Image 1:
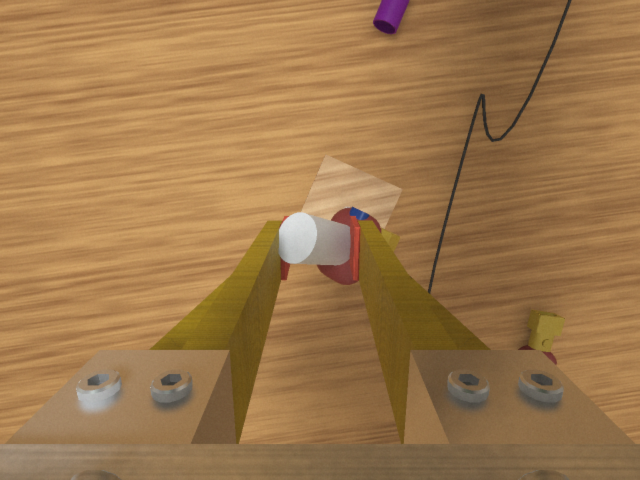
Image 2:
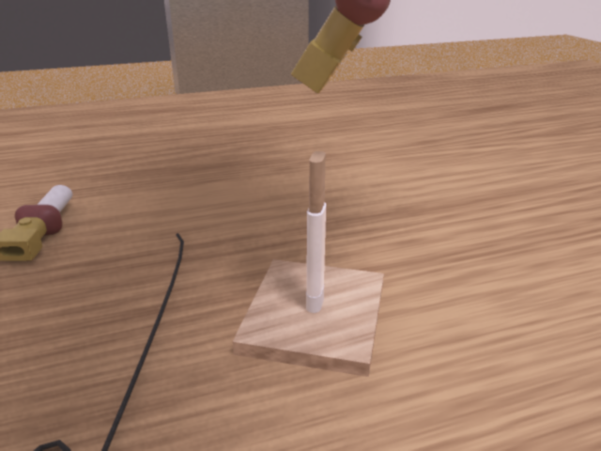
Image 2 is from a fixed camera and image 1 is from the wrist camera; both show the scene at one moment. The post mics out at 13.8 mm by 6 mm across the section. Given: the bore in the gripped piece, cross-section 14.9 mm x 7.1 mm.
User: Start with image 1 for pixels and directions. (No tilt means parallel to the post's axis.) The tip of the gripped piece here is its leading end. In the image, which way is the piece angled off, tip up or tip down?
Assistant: Tip down
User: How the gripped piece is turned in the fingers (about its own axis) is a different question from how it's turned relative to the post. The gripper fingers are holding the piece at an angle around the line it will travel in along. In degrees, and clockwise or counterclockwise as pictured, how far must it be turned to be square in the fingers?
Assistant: 28 degrees, counterclockwise
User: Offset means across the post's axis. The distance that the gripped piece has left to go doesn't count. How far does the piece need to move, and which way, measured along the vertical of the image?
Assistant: 7.0 mm toward the top
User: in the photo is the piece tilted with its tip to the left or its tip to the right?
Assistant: right
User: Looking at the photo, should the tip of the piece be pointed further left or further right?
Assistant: It should be pointed further left.
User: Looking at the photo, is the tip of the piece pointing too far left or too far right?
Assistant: It's pointing too far right.
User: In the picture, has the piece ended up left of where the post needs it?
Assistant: No
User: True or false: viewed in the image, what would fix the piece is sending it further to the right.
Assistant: False
